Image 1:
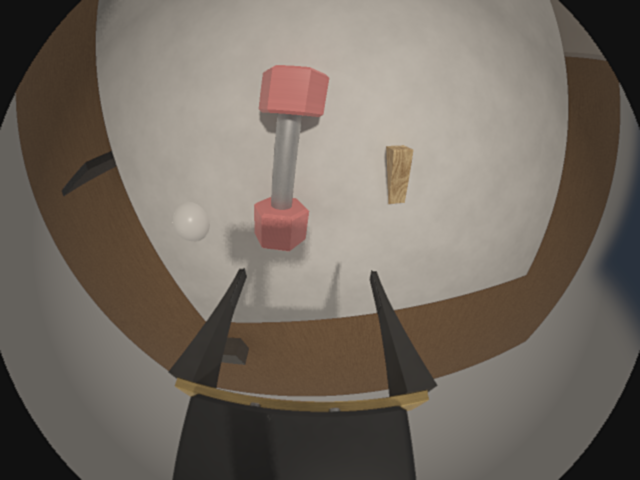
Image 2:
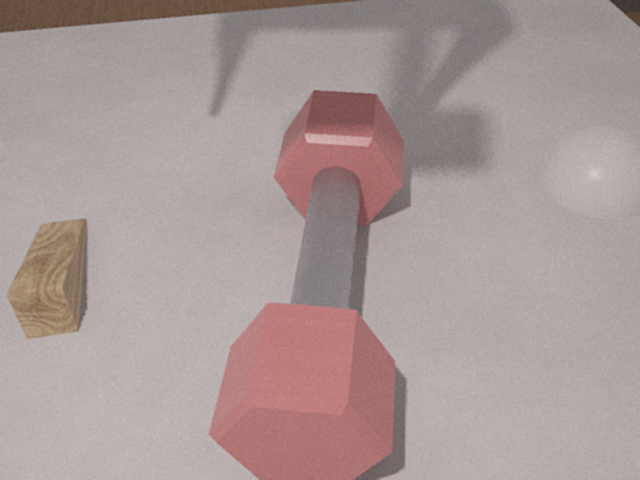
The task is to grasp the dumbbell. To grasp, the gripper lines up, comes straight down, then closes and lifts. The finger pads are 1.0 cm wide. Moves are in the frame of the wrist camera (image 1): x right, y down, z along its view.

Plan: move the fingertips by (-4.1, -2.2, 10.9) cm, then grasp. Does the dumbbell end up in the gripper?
No.

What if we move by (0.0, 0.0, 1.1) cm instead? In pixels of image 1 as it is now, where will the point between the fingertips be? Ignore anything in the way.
(307, 272)

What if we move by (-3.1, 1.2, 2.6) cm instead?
(275, 282)

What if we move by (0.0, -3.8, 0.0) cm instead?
(306, 225)

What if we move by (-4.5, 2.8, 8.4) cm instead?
(274, 285)

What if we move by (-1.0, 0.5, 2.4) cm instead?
(297, 275)

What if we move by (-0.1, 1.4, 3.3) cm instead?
(308, 283)

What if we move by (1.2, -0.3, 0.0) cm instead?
(321, 271)

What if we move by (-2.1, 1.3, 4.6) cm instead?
(289, 279)
